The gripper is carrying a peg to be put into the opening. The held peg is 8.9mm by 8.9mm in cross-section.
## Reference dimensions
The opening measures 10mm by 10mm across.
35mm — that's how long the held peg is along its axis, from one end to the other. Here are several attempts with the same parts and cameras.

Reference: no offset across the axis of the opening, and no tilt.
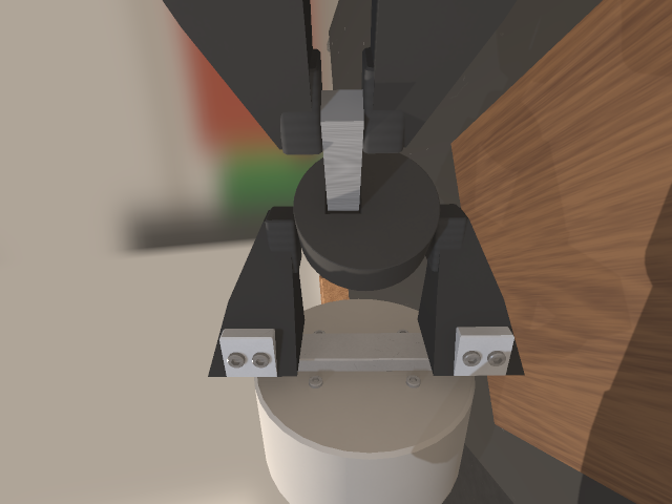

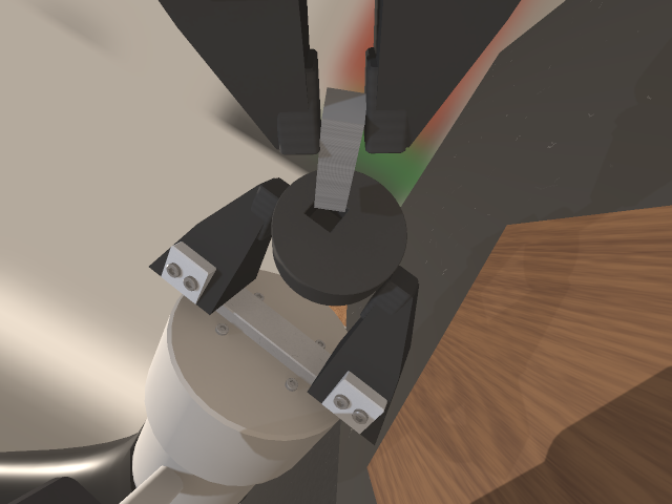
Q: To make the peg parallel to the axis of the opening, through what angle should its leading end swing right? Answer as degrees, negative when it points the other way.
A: -4

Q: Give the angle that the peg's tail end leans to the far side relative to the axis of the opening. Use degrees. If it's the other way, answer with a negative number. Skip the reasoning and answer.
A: 5

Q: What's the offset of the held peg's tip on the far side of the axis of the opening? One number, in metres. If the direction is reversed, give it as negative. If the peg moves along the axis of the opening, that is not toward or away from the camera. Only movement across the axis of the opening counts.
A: 0.0003
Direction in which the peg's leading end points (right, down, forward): [-0.10, 0.43, 0.90]

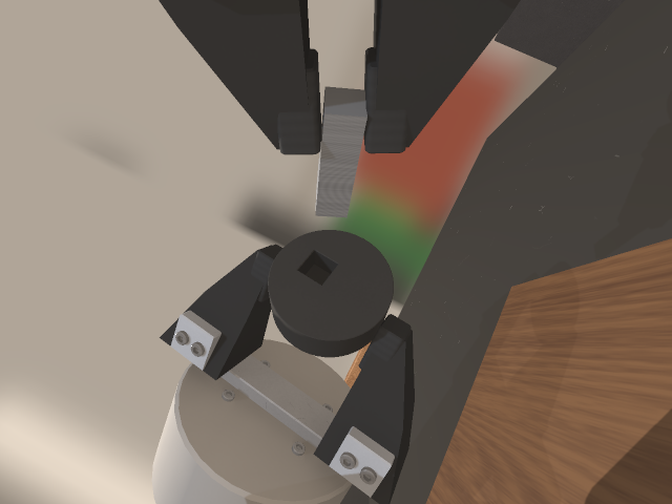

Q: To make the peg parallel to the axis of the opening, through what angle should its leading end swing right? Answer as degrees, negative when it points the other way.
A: 2

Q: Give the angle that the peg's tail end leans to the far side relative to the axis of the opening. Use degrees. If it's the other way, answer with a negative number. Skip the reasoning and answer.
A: -1

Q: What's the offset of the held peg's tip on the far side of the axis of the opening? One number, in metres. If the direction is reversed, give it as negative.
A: 0.0038
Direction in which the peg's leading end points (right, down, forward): [-0.10, 0.53, 0.84]
